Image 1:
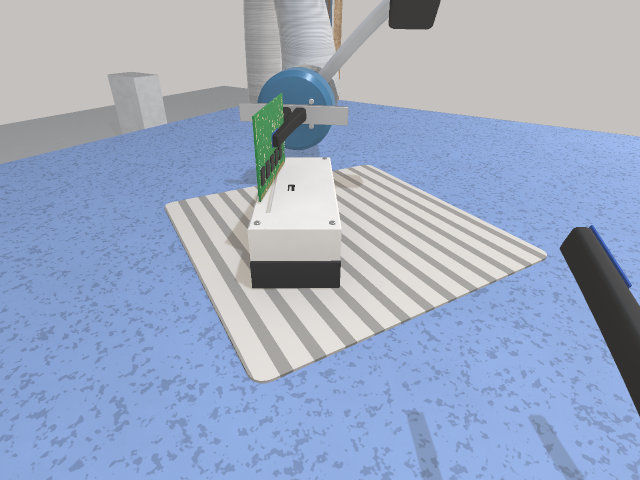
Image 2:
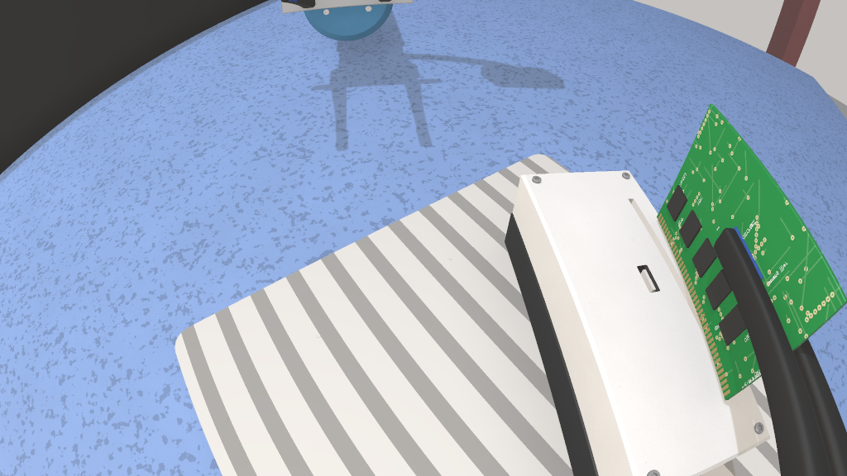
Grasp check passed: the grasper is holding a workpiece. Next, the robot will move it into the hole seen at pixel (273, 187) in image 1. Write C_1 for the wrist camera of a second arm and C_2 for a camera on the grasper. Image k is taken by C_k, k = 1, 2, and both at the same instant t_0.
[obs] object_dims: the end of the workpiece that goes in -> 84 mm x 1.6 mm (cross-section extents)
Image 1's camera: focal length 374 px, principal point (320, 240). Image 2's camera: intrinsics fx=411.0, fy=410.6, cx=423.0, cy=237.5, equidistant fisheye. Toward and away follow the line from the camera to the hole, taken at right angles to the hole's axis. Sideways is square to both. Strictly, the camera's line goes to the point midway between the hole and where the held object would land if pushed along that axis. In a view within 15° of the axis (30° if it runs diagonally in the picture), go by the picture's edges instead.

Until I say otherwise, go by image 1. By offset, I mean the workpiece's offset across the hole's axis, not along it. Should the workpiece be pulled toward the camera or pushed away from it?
pulled
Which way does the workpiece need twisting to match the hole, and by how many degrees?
Counterclockwise, 8°
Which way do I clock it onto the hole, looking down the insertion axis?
Counterclockwise
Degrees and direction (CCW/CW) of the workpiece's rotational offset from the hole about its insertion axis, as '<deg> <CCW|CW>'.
8 CW
